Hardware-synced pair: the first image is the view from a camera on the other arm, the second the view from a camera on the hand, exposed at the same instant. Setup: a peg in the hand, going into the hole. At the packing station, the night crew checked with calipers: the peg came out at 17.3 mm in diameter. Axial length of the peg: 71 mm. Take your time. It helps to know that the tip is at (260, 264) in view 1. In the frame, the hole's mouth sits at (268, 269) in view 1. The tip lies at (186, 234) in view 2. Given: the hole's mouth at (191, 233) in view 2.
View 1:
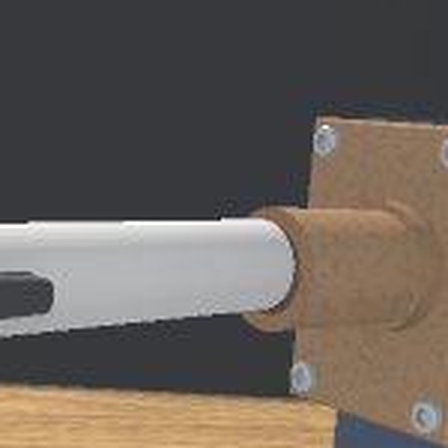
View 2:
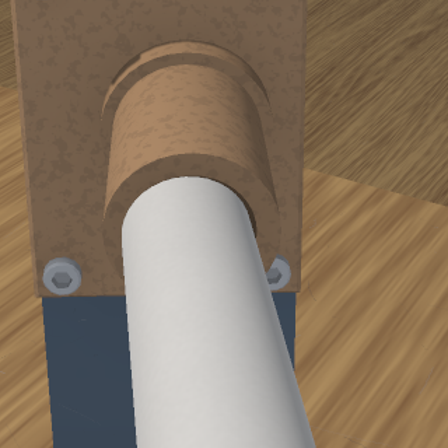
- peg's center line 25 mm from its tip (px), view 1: (163, 270)
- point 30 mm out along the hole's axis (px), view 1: (144, 272)
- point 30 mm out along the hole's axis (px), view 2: (198, 378)
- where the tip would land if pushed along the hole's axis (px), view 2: (186, 227)
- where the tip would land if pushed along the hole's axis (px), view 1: (266, 264)
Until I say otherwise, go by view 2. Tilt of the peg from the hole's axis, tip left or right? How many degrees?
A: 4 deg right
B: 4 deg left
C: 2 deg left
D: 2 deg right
B
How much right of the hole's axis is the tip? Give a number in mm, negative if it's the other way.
-0.7
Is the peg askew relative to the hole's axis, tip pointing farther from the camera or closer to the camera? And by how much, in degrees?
1 deg closer
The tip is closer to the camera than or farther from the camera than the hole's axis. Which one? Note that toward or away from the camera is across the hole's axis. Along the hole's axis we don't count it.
closer
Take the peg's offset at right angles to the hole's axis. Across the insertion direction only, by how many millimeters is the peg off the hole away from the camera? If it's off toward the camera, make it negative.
-0.9 mm
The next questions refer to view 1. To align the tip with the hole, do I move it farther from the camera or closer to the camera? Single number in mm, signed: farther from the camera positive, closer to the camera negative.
-0.6
